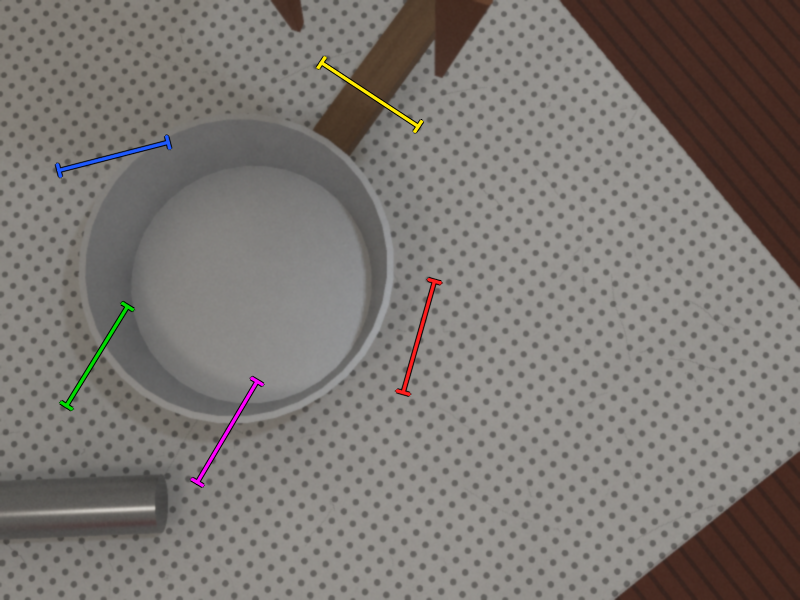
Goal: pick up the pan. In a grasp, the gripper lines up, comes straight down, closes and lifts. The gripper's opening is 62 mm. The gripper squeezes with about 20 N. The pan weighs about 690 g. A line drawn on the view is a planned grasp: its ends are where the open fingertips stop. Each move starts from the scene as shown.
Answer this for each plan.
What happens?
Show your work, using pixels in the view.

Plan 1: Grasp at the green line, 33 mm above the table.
Open fingertips: [66, 405] and [127, 306]
Way in: clear.
The fingers overlap it by 26 mm from their tips.
Width at the pads: 13 mm
Once gripped, the pads press on it about 30° from head-on.
Weight: about 690 g
Center of mass: [253, 268], 84 mm horizontally from the middle of where it's gripped
That's more twist than the pads can resist.
Answer: It swings in the fingers, since they grip too far from its center of mass.

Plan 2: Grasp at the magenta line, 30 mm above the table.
Open fingertips: [197, 482] and [257, 381]
Way in: clear.
The fingers overlap it by 29 mm from their tips.
Width at the pads: 11 mm
Once gripped, the pads press on it about 25° from head-on.
Weight: about 690 g
Center of mass: [253, 268], 84 mm horizontally from the middle of where it's gripped
That's more twist than the pads can resist.
Answer: It swings in the fingers, since they grip too far from its center of mass.
